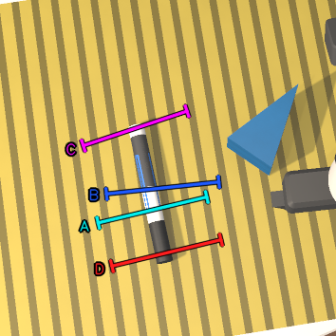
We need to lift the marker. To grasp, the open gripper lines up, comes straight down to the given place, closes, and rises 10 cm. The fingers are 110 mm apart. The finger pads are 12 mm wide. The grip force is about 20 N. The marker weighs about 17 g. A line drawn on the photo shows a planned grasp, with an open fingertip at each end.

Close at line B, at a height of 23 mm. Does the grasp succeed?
No
